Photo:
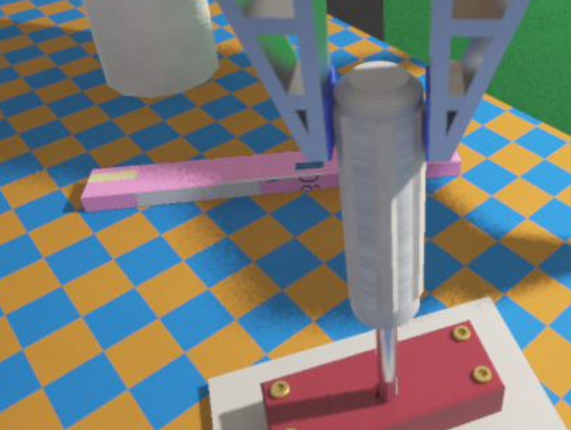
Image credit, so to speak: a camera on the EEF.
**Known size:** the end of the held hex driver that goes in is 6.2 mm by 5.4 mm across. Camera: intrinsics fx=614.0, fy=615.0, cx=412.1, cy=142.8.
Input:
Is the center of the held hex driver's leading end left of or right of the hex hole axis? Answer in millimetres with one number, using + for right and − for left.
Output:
2

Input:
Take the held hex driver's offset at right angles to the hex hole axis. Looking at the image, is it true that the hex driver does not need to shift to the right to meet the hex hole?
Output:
Yes

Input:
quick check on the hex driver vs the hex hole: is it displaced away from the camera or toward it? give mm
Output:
toward the camera, 2 mm

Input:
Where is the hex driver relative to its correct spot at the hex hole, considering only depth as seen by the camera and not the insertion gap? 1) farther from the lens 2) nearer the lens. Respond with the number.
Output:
2

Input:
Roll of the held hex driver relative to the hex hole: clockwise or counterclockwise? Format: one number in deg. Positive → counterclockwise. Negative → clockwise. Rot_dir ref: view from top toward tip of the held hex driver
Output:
-20

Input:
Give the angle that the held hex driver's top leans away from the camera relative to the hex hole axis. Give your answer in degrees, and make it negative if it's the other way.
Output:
0

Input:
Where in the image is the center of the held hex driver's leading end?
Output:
(388, 392)

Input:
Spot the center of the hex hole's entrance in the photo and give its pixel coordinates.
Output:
(383, 389)

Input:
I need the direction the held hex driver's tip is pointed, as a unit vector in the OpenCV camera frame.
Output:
[-0.01, 0.81, 0.59]

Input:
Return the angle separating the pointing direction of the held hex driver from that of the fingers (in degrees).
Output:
0°

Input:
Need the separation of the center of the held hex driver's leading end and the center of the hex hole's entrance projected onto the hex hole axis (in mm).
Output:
1 mm

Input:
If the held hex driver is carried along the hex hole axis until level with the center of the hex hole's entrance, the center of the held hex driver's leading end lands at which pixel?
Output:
(388, 394)
